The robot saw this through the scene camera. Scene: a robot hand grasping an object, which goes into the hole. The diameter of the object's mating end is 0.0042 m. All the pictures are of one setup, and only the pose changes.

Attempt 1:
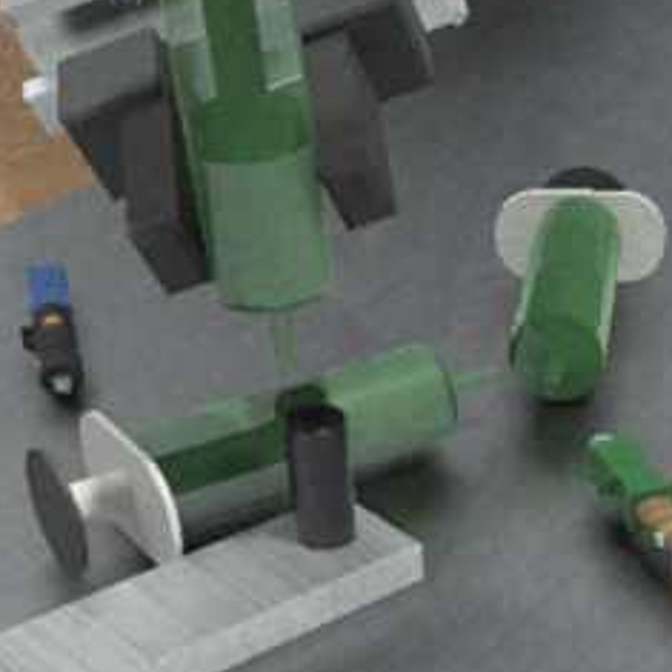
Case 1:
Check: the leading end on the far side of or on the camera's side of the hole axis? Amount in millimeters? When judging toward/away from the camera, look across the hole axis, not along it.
Camera's side, 0.2 mm
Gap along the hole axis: 10.5 mm

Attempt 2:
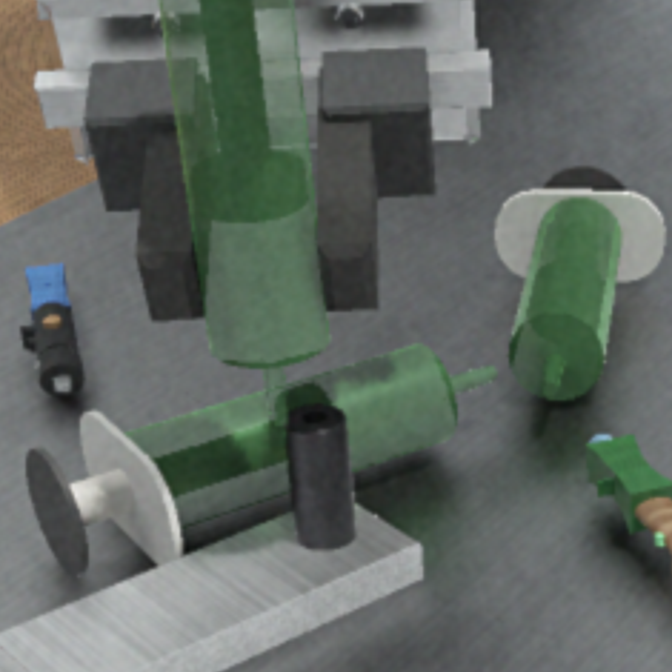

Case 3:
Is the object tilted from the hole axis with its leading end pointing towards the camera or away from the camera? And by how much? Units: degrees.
Towards, 0.4 degrees

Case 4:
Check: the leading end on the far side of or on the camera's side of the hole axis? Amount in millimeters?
Camera's side, 3.1 mm
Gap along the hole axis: 1.4 mm

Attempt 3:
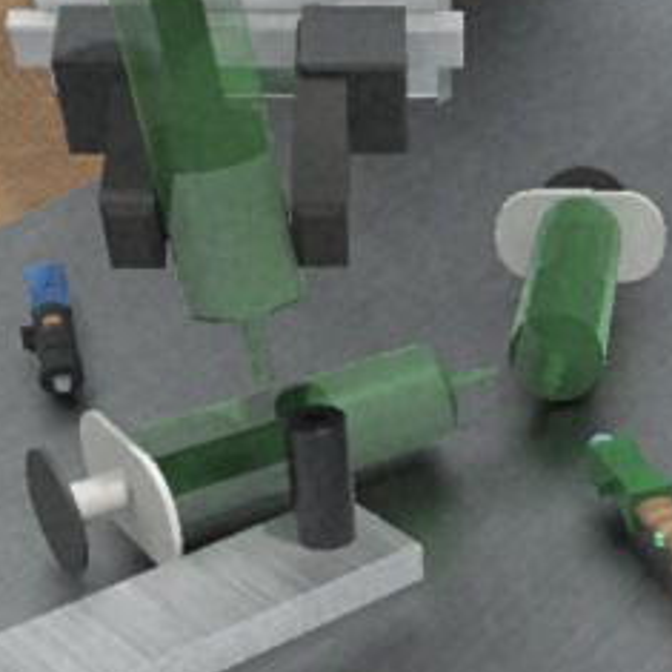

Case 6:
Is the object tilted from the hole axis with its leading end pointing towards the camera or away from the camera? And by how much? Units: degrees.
Towards, 6.2 degrees

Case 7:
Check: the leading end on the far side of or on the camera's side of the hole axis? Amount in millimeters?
Far side, 2.1 mm
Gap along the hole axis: 6.9 mm

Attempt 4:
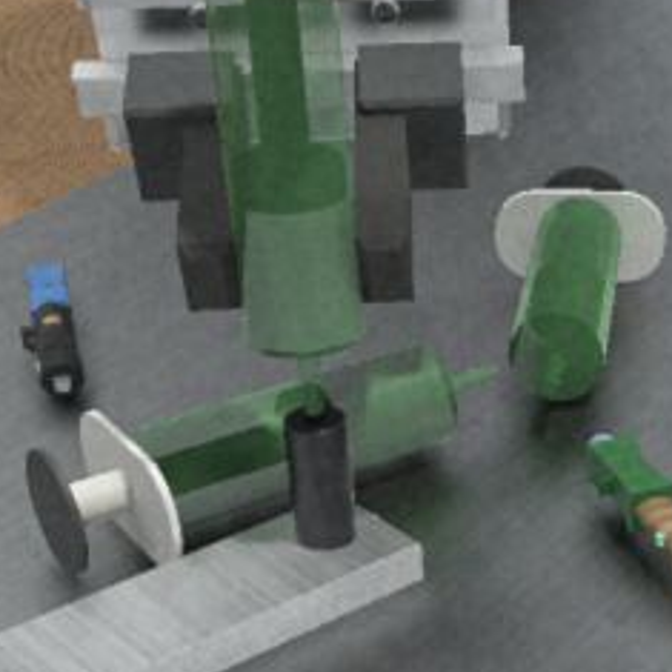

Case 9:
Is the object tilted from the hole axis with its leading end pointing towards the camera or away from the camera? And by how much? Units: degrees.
0.0 degrees

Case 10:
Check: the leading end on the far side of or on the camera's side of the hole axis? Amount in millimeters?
0.0 mm
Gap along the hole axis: 1.3 mm

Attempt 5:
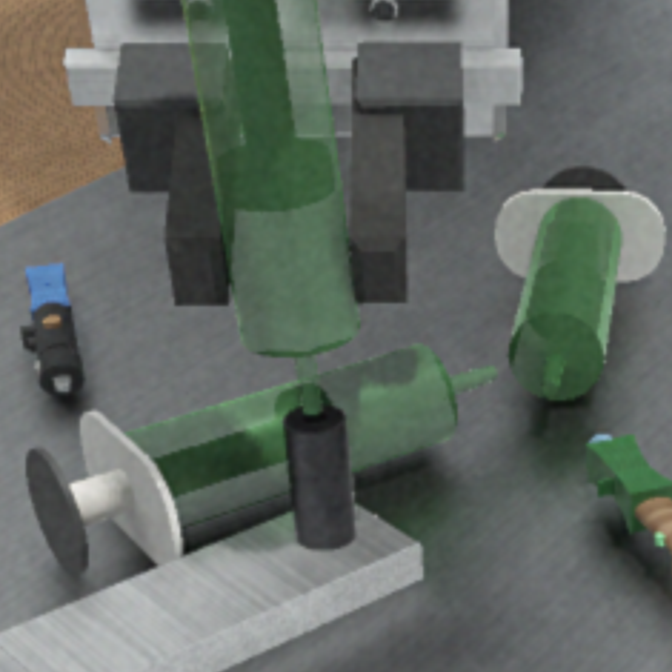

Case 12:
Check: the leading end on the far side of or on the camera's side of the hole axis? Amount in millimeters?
Camera's side, 3.2 mm
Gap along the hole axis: 3.0 mm

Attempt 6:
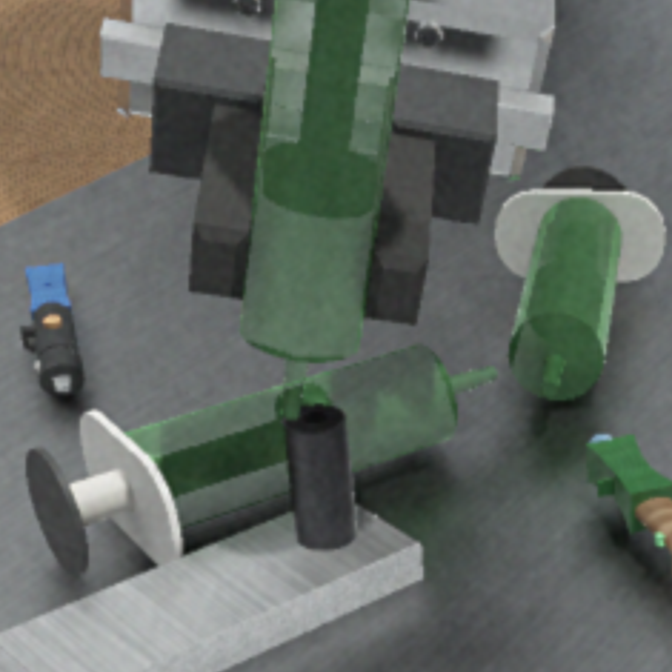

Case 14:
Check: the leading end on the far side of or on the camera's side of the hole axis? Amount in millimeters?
Camera's side, 4.1 mm
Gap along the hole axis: 3.0 mm

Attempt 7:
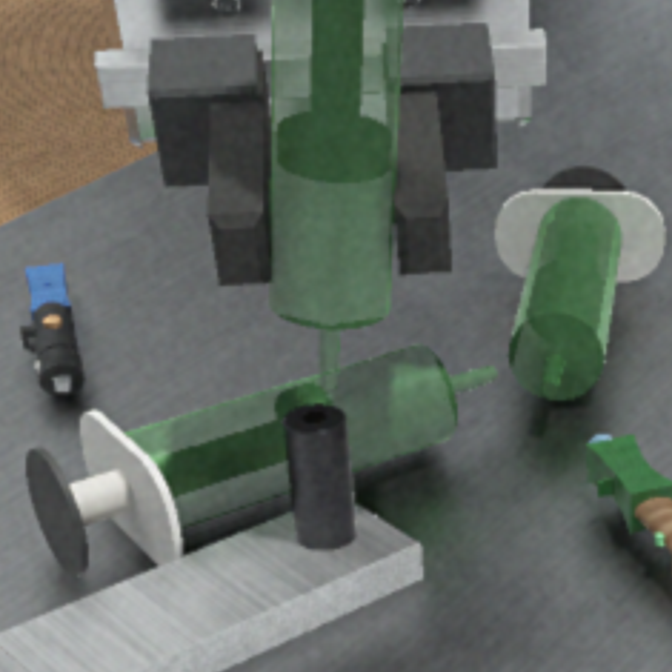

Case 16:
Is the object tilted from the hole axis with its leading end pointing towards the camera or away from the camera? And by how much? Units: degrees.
Towards, 0.2 degrees
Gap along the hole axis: 6.4 mm

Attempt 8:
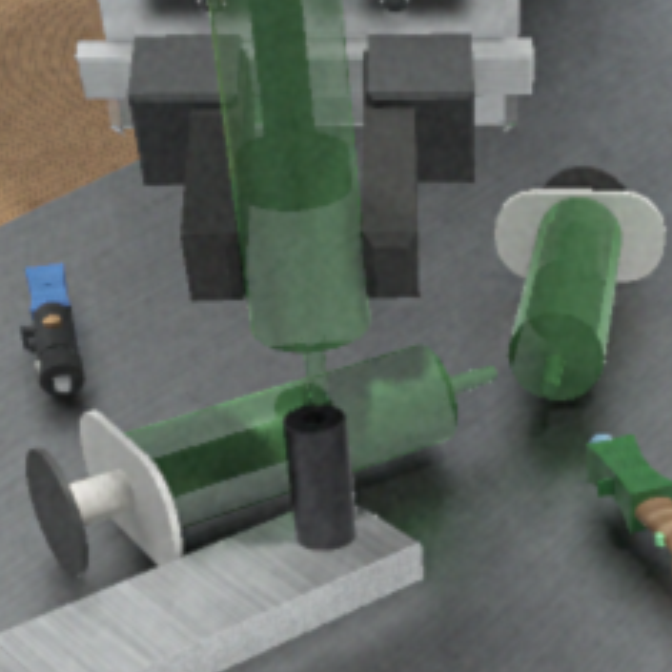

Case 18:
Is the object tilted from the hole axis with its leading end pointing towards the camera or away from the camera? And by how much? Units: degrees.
Away, 3.7 degrees
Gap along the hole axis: 3.5 mm
